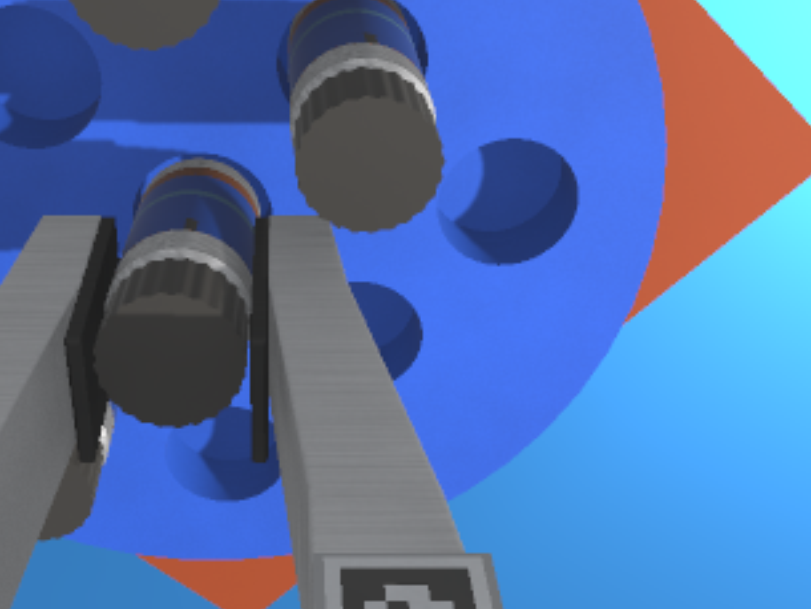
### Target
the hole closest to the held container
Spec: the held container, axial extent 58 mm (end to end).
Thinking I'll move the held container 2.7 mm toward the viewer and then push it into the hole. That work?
No. That move goes the wrong way. Tilt the held container's rear end 5.8° away from the viewer, pivoting on its leading end. Move the held container 2.7 mm away from the viewer. Then guide it straight in.
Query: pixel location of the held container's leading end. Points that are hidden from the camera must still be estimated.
(201,212)
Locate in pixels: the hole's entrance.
(202,217)
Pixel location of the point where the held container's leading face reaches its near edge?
(207,166)
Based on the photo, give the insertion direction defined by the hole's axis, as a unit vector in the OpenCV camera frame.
[0.00, -0.51, 0.86]
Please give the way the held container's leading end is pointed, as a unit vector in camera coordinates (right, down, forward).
[0.01, -0.42, 0.91]
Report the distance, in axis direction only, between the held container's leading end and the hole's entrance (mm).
3.3
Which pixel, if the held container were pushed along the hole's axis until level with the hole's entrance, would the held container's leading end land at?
(202,204)
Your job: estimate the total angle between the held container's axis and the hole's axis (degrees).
5.9
